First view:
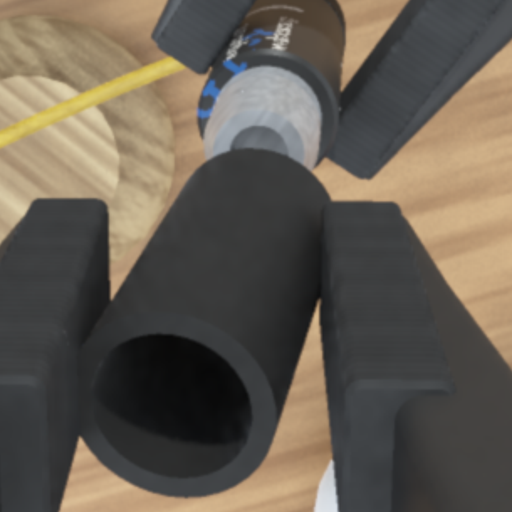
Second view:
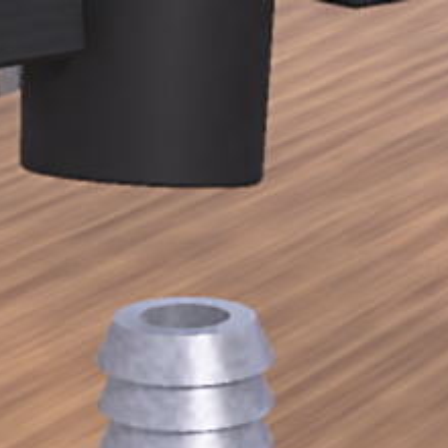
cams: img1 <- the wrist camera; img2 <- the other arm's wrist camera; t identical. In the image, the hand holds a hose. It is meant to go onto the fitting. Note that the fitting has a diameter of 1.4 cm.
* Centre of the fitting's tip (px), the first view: (258, 153)
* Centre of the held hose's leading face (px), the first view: (257, 223)
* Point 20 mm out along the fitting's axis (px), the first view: (243, 213)
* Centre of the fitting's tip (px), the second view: (184, 315)
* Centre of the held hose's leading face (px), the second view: (141, 175)
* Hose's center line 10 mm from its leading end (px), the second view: (147, 36)
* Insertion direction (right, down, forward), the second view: [0.00, 0.90, 0.44]
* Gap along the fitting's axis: 9.9 mm
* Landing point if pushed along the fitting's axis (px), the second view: (145, 302)
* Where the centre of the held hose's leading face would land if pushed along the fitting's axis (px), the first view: (263, 193)

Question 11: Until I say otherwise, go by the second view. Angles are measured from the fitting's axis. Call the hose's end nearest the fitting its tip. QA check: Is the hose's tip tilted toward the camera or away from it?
The tip is tilted 6° toward the camera.

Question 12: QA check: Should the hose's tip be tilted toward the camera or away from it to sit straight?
The tip should be tilted 6° away from the camera.

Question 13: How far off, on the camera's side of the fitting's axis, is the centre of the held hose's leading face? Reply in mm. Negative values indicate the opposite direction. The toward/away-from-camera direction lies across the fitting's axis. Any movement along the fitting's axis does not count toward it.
-4.1

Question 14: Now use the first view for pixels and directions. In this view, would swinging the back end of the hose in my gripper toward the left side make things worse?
Yes

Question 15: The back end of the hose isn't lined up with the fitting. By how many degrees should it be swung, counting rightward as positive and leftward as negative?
+6°
